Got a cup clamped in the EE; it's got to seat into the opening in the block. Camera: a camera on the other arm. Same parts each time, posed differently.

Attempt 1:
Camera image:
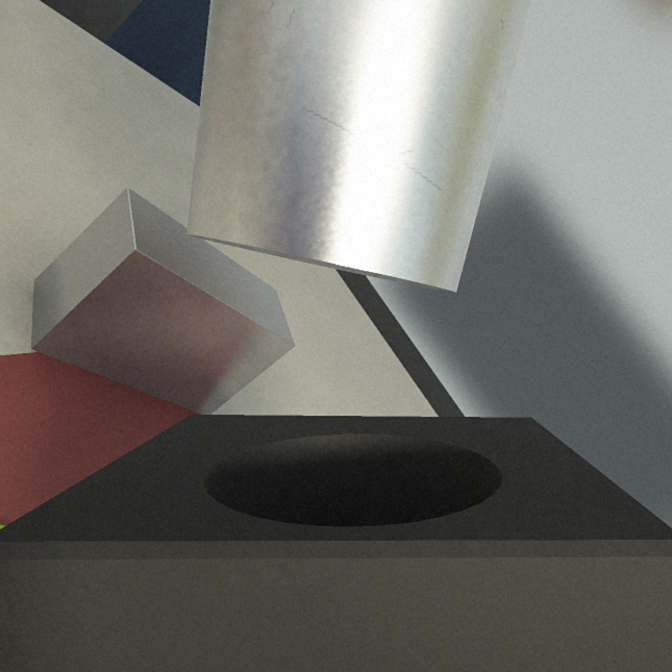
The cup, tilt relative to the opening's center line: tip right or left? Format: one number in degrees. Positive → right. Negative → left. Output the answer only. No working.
-11
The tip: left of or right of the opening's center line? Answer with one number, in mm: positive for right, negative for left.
-4.5
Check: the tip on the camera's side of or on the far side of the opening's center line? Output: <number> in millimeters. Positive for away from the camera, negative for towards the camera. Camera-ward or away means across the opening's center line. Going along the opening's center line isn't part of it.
-5.2
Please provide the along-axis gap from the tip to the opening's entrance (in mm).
31.3 mm

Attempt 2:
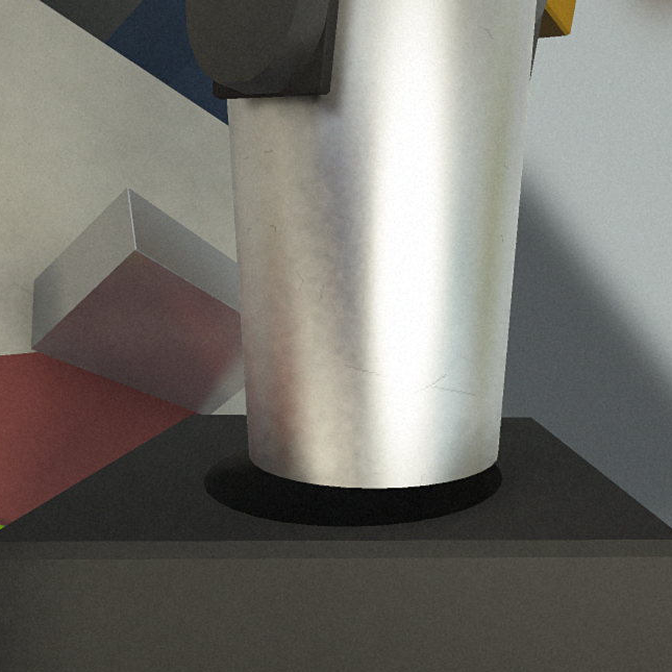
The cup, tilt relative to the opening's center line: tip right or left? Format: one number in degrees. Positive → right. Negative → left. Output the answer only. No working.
0
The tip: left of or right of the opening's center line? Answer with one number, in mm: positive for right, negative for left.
2.8
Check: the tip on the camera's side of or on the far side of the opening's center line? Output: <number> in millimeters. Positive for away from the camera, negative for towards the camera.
-2.9
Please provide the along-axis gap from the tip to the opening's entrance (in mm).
4.2 mm

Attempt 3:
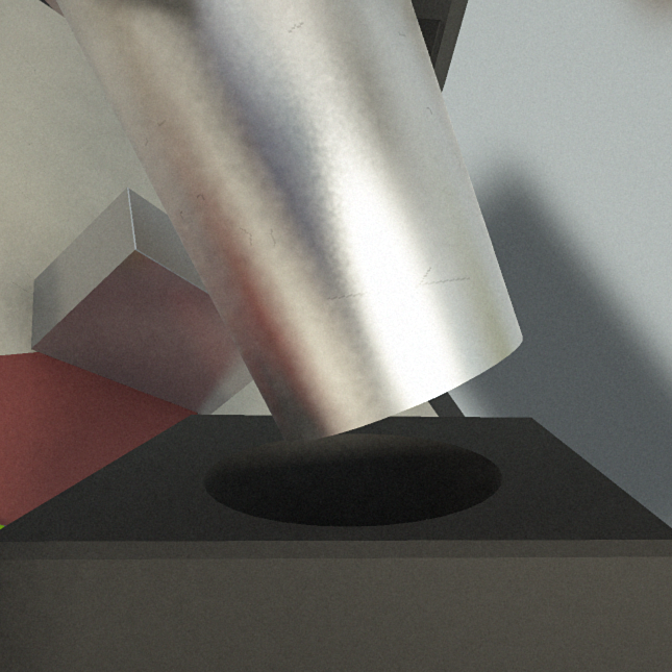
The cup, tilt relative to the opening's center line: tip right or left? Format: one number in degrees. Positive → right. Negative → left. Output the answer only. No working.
24
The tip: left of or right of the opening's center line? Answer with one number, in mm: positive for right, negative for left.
6.7
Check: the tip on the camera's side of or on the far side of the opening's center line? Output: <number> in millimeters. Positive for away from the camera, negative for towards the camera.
-5.2
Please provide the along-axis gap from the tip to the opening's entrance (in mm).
14.6 mm

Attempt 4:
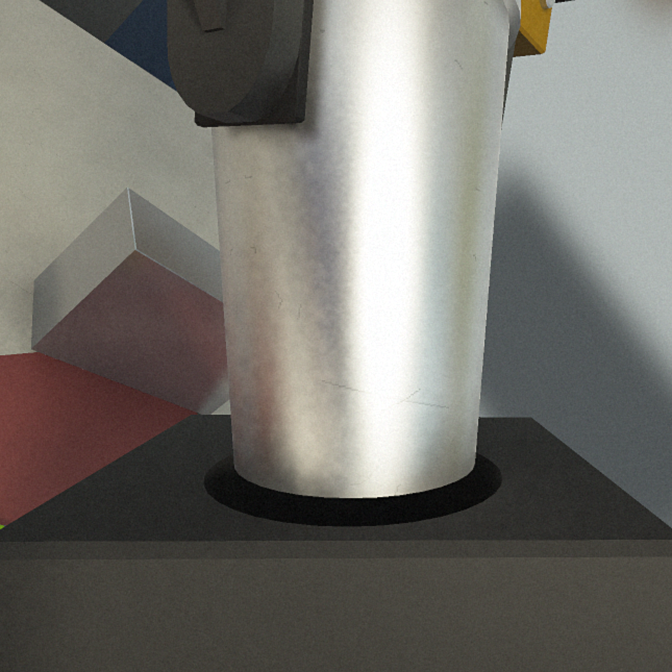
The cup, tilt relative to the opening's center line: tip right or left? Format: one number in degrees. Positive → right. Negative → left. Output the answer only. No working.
0
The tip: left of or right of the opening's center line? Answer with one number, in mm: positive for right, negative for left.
0.0
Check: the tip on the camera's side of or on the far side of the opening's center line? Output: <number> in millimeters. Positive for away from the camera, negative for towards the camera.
0.0
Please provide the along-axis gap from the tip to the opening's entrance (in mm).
2.0 mm

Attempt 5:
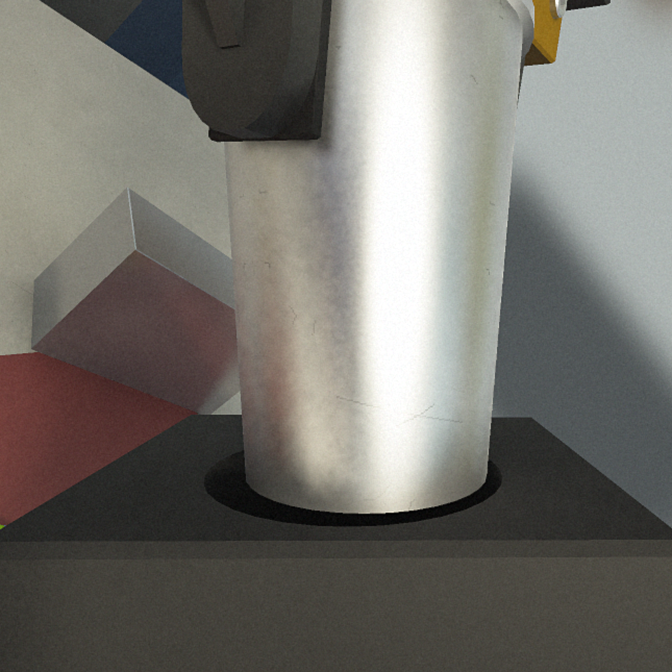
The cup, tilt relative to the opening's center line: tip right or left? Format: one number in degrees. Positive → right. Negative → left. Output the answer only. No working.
0
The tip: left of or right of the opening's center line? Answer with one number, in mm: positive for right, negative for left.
1.8
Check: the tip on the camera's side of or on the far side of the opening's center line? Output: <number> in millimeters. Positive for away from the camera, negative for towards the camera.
-0.6
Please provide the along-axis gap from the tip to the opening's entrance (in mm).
0.2 mm

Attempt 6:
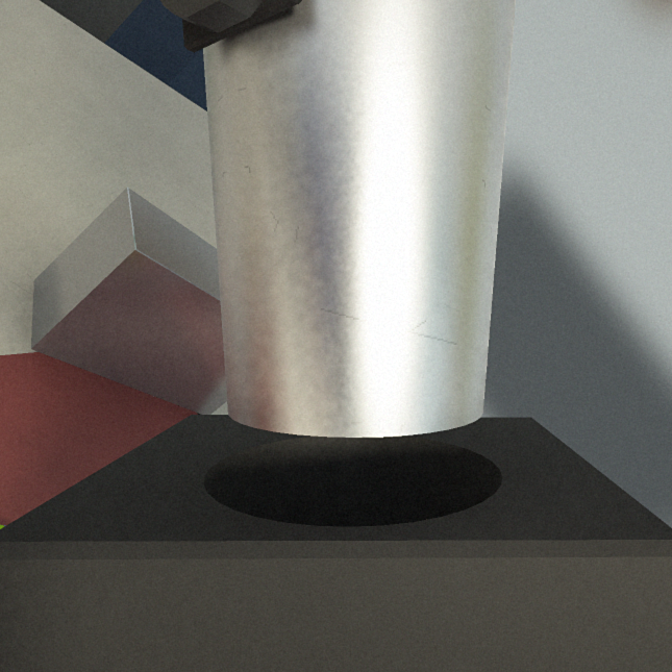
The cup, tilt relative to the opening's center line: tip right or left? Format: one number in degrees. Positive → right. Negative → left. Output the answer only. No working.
0
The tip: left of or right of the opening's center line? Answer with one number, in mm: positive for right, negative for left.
0.1
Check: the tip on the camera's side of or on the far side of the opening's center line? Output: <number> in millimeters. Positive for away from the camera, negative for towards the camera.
-3.6
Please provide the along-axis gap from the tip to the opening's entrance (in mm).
10.6 mm

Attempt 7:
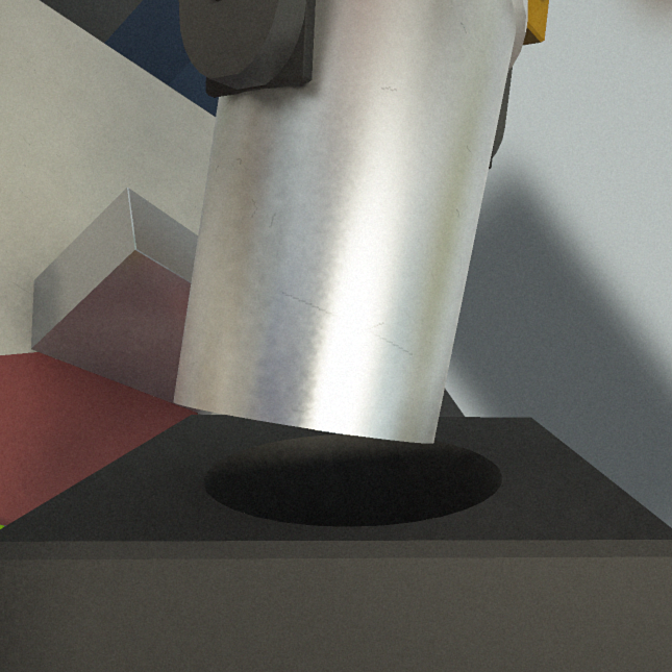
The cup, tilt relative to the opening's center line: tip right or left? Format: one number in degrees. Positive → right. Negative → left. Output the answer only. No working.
-10
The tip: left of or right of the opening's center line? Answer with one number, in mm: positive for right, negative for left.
-7.3
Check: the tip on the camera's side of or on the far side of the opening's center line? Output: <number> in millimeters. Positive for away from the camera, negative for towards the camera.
-4.6
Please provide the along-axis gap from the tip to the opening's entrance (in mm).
8.6 mm

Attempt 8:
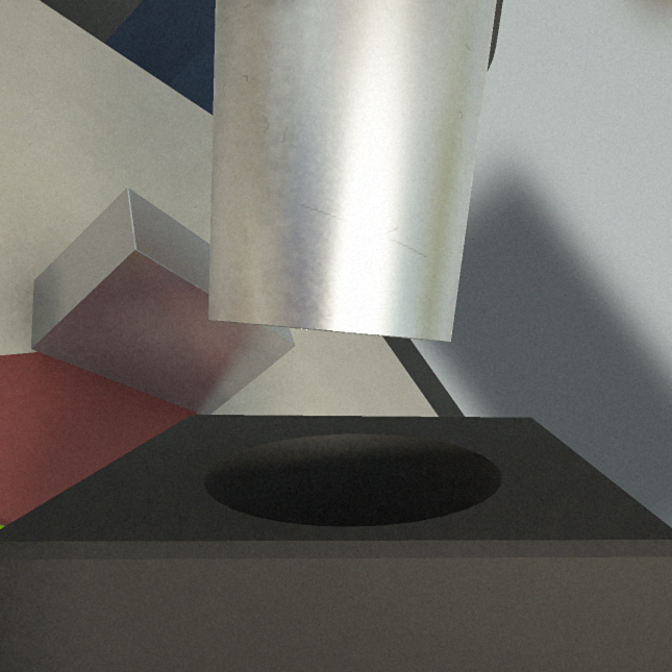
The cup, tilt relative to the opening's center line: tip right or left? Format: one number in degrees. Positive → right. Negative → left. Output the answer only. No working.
-4
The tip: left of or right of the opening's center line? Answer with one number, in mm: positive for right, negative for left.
-3.8
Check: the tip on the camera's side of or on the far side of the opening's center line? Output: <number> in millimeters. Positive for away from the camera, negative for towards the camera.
2.7
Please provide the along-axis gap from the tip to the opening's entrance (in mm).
21.5 mm
